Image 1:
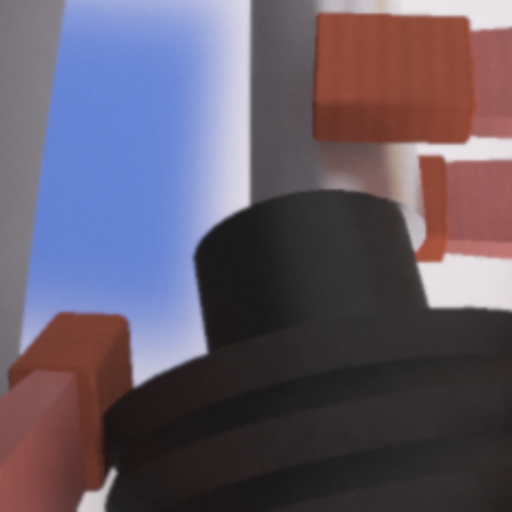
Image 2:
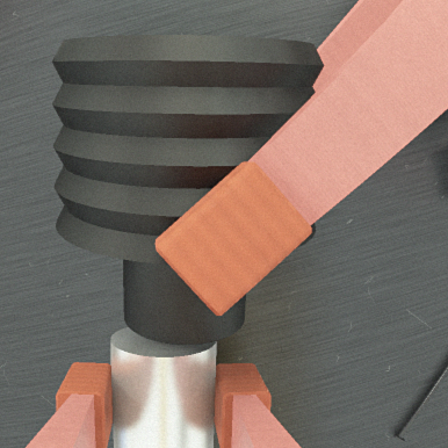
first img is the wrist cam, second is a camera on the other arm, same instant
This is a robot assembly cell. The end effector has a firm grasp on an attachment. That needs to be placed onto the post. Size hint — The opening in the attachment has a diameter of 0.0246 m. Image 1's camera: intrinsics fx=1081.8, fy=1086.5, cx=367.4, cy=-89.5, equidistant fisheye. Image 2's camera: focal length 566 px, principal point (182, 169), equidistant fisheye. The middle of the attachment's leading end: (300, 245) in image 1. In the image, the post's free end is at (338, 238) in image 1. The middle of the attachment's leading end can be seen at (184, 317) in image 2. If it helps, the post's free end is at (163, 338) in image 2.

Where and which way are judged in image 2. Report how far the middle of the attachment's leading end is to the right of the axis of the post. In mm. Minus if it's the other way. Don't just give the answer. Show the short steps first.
Leading end at (184, 317), post at (163, 338)
Gap along the axis ≈ 3.6 mm
Pushed straight on, it lands at (184, 331)
Its miss has a component of 20.6 px to the right
Scale that way ≈ 4.29 px/mm
Offset = 20.6 / 4.29 = 4.8 mm
Answer: 4.8
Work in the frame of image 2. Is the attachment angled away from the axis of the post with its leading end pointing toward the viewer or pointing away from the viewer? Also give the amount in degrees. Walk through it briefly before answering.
If it were straight, the attachment would be seen about 73° from end-on
It's seen about 65° from end-on
Its tail end leans 73 - 65 = 8° toward the viewer, so its leading end points away from the viewer
Answer: 8° away
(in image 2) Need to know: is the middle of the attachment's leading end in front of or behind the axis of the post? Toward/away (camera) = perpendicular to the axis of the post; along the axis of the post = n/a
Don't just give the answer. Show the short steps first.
Image 2: leading end at (184, 317), post at (163, 338)
Image 1: leading end at (300, 245), post at (338, 238)
Let g be the gap along the axis, d the offset away from image 2's camera, and s the offset to the right in image 2
s ≈ 4.8 mm
In image 2 it looks 5.1 mm out along the axis: 0.95 g + 0.33 d - 0.01 s = 5.1
In image 1 it looks -5.0 mm across the axis (right is positive): -1.0 d + 0.07 s = -5.0
Solving: g = 3.6 mm, d = 5.3 mm
Answer: Behind
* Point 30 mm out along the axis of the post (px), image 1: (350, 445)
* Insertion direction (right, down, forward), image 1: [-0.07, -0.70, 0.71]
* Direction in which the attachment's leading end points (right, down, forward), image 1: [-0.21, -0.69, 0.69]
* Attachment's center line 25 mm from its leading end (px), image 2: (185, 215)
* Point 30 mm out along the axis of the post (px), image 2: (164, 209)
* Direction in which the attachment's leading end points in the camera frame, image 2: [-0.01, 0.98, 0.18]
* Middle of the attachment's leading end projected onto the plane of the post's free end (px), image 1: (299, 221)
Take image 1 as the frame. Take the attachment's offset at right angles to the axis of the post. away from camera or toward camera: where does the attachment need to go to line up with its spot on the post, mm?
away from camera, 5.1 mm
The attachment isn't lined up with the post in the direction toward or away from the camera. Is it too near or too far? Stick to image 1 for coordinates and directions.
Too near
